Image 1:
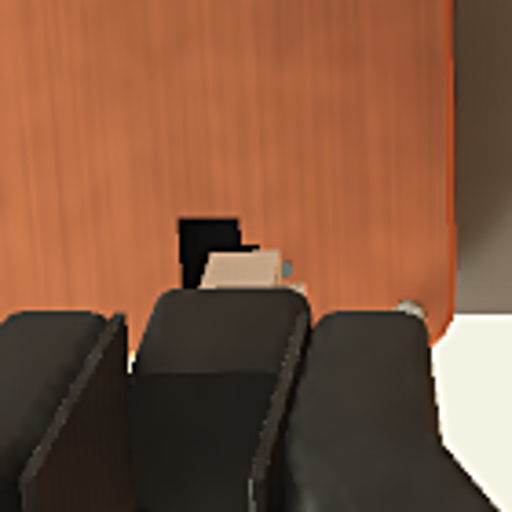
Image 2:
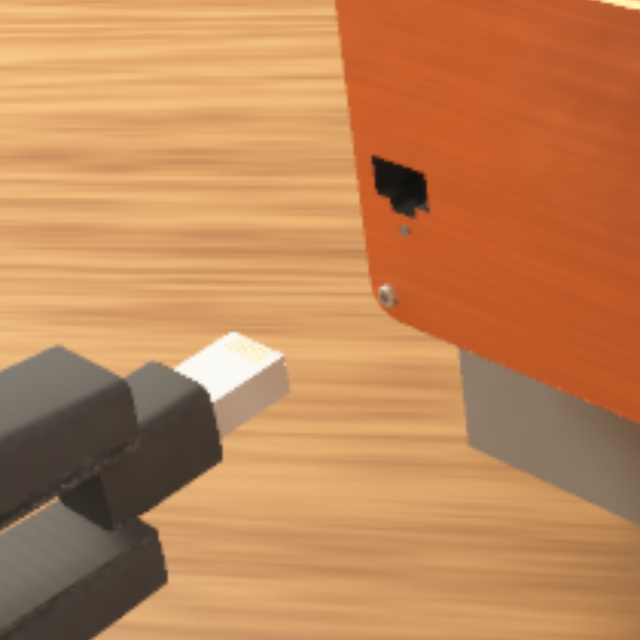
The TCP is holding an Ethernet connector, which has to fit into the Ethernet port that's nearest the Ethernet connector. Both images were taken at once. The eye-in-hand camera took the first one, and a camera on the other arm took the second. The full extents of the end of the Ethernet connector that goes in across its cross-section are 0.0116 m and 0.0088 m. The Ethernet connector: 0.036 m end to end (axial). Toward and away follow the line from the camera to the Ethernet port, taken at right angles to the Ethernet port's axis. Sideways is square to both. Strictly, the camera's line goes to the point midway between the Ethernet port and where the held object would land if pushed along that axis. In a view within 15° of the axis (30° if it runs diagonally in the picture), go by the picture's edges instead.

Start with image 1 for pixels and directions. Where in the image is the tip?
x=249, y=307
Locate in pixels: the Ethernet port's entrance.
x=211, y=268
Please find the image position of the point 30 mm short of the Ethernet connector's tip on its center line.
x=220, y=423
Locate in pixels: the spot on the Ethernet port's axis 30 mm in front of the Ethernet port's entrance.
x=170, y=356
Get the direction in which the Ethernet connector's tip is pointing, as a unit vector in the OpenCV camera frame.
[-0.04, -0.37, 0.93]
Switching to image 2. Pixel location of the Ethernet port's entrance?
x=400, y=183
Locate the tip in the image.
x=262, y=360
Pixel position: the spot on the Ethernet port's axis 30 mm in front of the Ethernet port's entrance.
x=264, y=259
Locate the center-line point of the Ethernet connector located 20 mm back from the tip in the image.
x=161, y=426
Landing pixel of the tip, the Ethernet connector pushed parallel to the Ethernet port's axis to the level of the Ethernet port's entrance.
x=445, y=251
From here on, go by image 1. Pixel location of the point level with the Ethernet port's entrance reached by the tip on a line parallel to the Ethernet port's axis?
x=291, y=195
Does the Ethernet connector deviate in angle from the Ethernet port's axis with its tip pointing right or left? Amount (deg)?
left, 2°
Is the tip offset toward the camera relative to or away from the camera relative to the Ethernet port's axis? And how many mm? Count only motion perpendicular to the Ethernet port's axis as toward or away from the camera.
toward, 12.2 mm
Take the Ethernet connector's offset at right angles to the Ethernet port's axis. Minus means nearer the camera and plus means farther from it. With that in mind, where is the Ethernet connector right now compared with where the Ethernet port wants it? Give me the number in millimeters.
-12.2 mm
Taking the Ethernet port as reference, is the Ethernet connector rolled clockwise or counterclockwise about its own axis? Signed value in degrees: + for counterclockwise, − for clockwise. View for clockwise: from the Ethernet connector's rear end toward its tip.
0
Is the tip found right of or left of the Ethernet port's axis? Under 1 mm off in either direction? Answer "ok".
right
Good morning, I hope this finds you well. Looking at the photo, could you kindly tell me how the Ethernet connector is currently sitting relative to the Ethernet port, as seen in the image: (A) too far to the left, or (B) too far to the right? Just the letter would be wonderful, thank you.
B
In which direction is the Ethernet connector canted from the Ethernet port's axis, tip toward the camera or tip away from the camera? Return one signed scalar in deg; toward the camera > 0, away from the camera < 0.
-1
